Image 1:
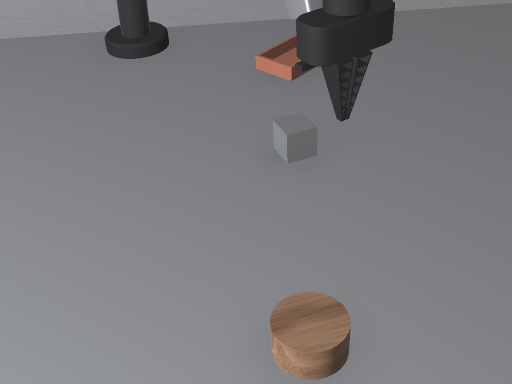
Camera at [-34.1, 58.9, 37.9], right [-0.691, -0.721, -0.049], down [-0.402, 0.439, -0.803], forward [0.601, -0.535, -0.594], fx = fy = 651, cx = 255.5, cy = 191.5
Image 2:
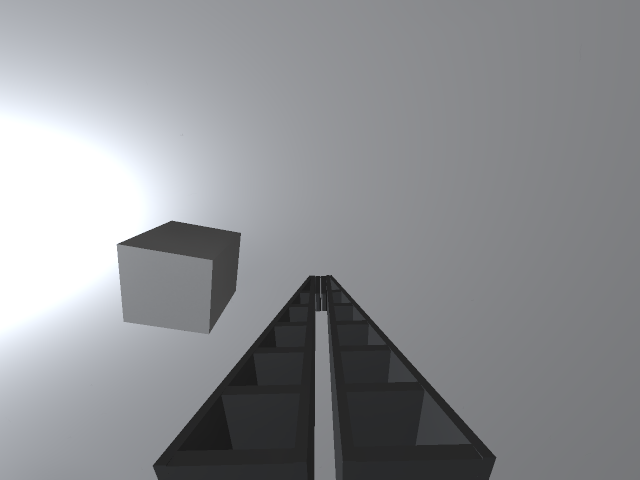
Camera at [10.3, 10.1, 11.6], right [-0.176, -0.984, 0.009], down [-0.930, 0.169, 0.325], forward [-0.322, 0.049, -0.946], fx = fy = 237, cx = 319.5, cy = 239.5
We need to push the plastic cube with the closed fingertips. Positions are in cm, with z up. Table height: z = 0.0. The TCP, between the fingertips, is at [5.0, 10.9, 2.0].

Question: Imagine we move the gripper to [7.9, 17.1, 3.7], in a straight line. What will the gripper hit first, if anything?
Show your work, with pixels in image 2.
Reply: Path of the gripper's tip: [320, 283] to [141, 263]
Height above the table: 2.0 cm to 3.7 cm
After 3.7 cm, a finger hits the plastic cube at [212, 269].
Answer: The plastic cube

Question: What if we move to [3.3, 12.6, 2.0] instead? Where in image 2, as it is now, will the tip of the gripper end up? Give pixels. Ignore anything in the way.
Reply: [292, 318]

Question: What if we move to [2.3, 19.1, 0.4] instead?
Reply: [188, 332]
